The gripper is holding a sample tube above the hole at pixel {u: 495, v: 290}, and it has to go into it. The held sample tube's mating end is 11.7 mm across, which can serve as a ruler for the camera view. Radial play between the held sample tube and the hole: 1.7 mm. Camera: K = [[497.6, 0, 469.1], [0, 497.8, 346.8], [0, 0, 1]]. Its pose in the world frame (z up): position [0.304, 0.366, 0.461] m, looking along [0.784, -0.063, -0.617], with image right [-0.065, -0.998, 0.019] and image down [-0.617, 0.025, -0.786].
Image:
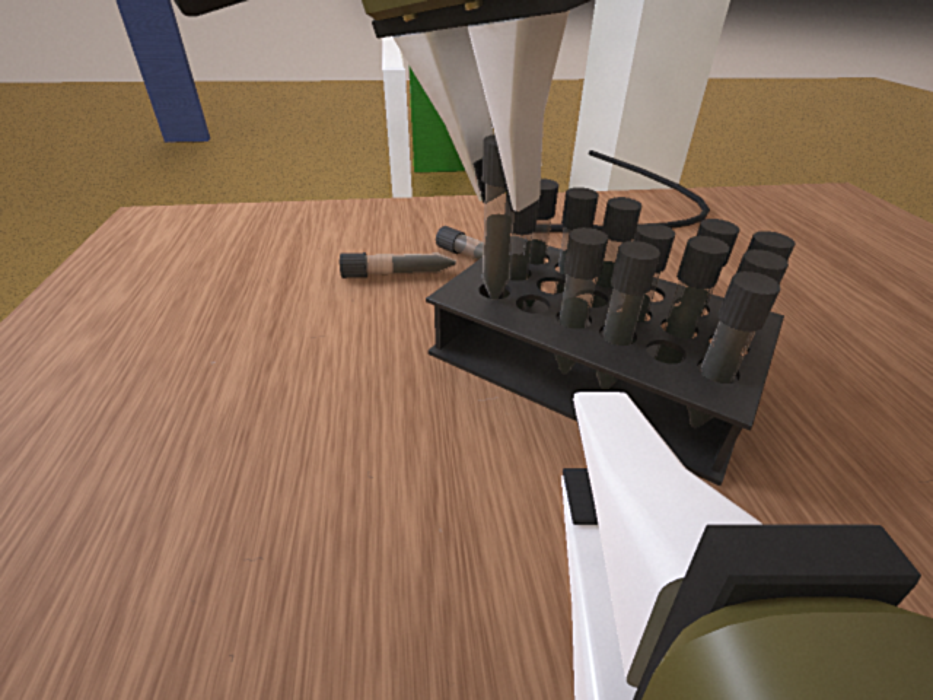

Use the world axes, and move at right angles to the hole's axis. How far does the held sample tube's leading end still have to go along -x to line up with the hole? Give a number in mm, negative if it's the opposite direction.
-7.4

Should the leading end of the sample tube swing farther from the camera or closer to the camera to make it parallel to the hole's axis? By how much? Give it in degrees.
0°

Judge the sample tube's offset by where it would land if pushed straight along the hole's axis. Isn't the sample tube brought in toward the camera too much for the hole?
Yes

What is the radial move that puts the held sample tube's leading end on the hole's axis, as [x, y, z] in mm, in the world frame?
[7.4, -1.1, 0.0]

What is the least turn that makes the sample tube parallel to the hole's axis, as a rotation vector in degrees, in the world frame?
[0, 0, 0]

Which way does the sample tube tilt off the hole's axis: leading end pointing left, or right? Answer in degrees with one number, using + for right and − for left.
0

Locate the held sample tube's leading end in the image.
(494, 298)

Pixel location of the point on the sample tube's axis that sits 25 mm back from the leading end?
(497, 247)

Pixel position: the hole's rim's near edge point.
(494, 299)

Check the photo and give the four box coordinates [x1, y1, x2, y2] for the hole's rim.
[478, 281, 511, 299]

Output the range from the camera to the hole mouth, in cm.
22.9 cm

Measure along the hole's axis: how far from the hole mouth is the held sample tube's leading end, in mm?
0.1 mm

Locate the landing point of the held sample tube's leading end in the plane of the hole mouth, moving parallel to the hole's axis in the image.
(494, 299)
